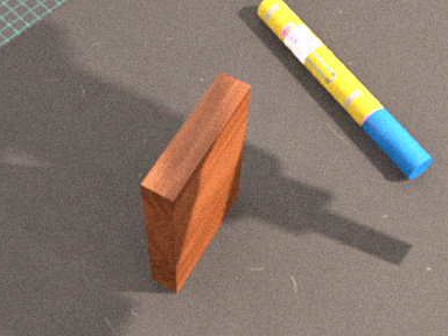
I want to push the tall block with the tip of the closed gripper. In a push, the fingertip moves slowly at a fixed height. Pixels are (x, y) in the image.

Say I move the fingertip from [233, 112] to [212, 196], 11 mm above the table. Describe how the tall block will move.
It slides along with almost no turn.
